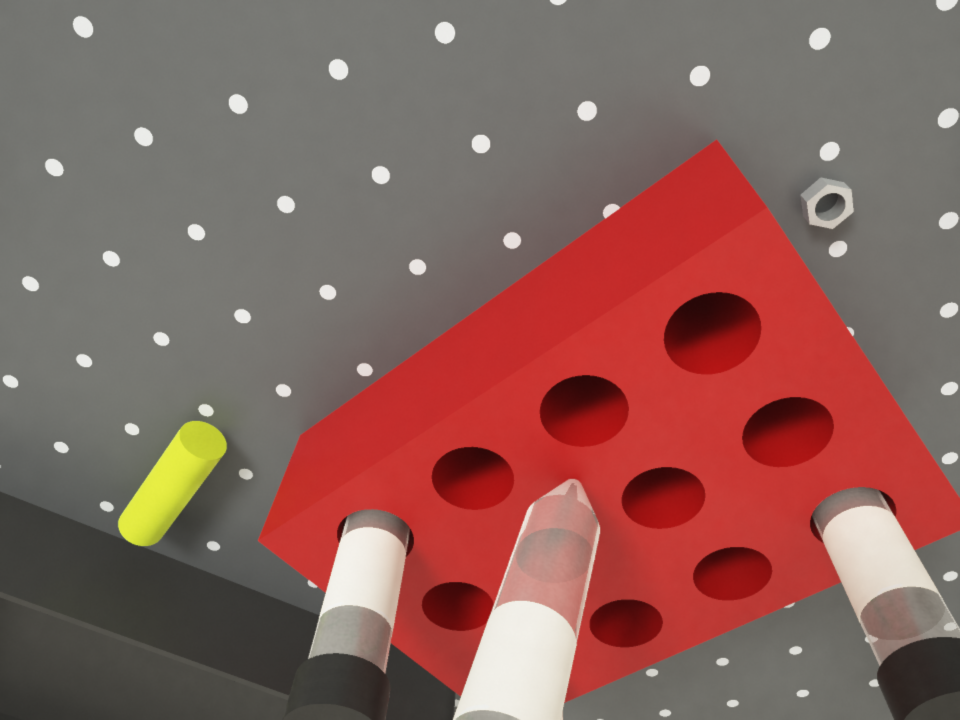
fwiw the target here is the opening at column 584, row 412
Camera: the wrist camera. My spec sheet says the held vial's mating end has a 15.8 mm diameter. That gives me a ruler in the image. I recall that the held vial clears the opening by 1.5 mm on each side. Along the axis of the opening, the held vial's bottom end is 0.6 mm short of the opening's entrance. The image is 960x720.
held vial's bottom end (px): x=573, y=486
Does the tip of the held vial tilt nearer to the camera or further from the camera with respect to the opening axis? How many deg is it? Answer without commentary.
6 deg further
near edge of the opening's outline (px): x=580, y=375
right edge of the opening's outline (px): x=628, y=408
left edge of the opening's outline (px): x=539, y=415
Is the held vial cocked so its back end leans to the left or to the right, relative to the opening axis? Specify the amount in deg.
12 deg left
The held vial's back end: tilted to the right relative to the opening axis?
no
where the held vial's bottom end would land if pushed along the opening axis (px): x=573, y=484
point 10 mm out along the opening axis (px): x=587, y=441
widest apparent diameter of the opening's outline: 89 px
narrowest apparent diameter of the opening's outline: 71 px
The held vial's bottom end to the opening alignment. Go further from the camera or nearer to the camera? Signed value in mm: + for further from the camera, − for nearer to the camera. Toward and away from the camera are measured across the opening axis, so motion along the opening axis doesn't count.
-19.8
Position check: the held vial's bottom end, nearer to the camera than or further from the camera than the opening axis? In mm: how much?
19.8 mm further
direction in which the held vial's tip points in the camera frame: [0.27, -0.45, 0.85]
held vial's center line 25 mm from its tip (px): x=552, y=560
